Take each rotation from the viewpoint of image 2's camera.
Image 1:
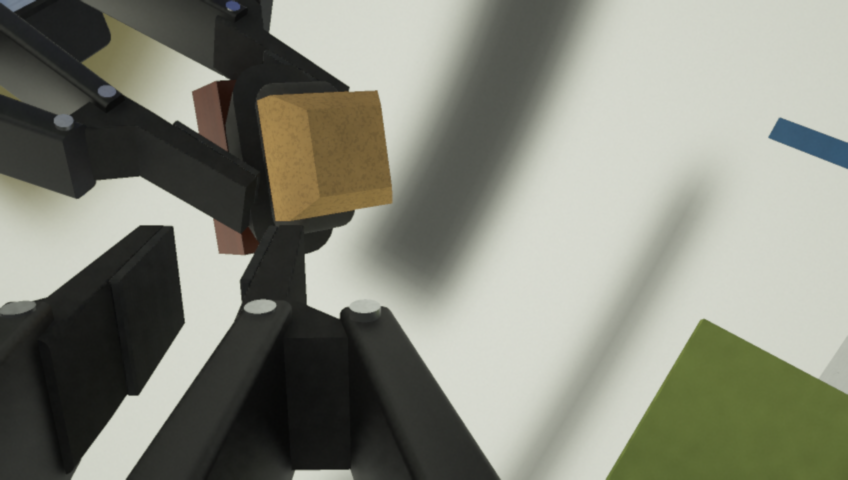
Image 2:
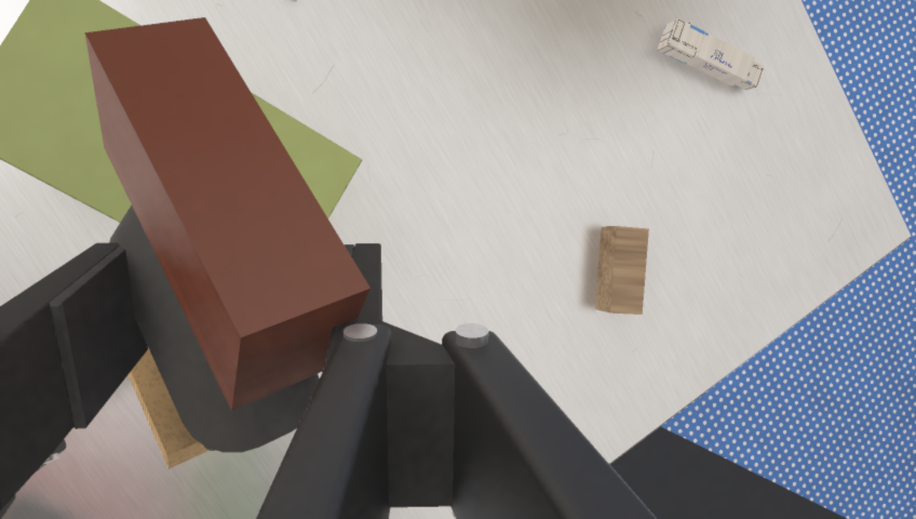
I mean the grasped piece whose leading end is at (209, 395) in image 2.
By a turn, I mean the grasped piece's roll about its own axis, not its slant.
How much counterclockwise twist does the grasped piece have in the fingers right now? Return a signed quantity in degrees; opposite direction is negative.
32

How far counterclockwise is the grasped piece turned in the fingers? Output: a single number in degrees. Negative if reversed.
32
